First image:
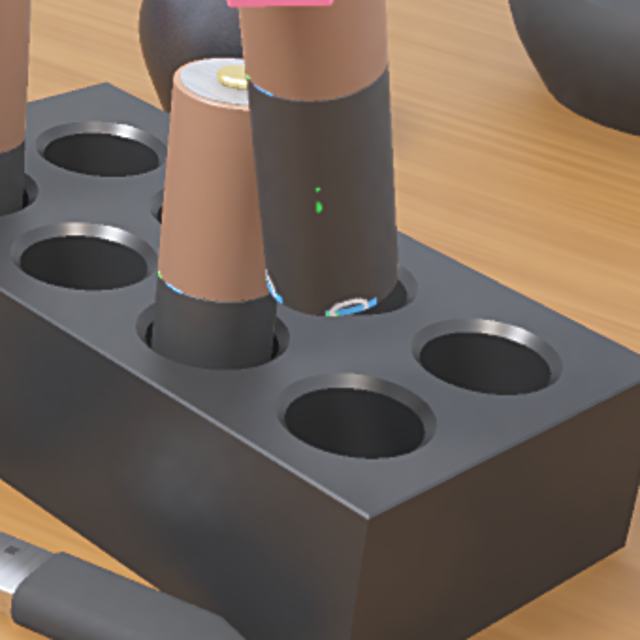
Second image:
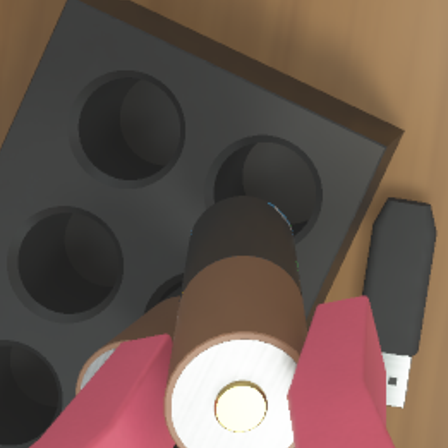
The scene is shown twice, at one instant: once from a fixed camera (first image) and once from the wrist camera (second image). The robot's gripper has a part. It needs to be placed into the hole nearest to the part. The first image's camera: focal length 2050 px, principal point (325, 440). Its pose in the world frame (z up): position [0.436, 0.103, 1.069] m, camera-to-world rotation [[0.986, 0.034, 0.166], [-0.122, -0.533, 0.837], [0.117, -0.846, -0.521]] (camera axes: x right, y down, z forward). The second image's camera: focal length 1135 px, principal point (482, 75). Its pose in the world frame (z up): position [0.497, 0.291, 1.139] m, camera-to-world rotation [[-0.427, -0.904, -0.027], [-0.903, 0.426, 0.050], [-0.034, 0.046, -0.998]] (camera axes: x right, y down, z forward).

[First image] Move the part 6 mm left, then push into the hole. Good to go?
Not yet. That move goes the wrong way. Tilt the part's tail end 9° right and 12° away from the camera, pivoting on its leading end. Shift the part 6 mm right. Then guide it straight in.
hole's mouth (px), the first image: (356, 414)
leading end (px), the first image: (332, 276)
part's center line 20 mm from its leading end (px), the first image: (323, 156)
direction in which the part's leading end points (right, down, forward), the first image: [0.06, 0.73, 0.68]
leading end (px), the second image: (242, 245)
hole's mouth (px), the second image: (263, 194)
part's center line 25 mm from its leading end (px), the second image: (241, 293)
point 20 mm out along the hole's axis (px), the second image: (237, 211)
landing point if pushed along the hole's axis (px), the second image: (268, 224)
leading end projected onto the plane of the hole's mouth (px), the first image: (315, 407)
